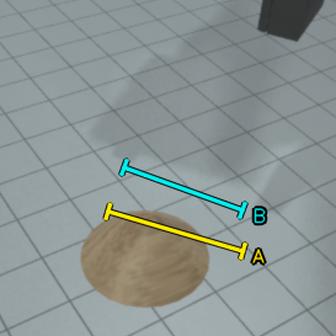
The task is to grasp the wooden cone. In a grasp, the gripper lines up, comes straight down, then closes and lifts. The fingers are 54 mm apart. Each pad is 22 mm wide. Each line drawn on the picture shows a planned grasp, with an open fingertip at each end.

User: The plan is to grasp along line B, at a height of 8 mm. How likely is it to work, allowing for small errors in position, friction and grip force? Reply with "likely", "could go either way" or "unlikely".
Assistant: unlikely
